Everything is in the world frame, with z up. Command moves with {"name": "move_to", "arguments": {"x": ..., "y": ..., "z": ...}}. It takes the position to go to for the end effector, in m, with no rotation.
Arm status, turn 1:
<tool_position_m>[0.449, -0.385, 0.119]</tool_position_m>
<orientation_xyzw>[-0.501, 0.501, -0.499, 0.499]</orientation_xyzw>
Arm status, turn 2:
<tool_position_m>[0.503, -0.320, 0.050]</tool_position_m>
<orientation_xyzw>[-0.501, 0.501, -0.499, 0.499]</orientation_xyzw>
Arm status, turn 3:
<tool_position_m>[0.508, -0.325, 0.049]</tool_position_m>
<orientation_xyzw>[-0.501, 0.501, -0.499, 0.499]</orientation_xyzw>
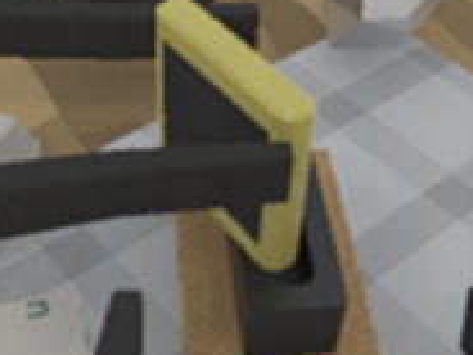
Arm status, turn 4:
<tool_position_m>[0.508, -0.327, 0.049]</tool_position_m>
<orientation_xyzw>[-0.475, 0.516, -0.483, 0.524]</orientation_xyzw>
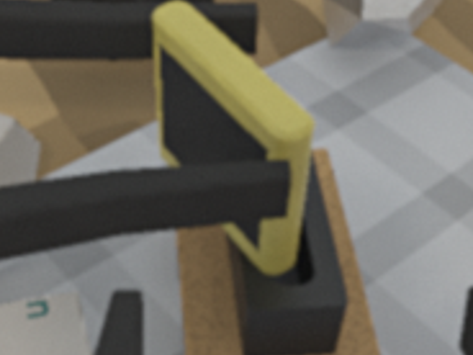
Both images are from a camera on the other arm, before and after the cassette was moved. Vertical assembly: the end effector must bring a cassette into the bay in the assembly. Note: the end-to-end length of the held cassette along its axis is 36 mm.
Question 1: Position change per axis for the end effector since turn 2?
[0.005, -0.007, -0.001]
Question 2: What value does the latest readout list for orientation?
[-0.475, 0.516, -0.483, 0.524]
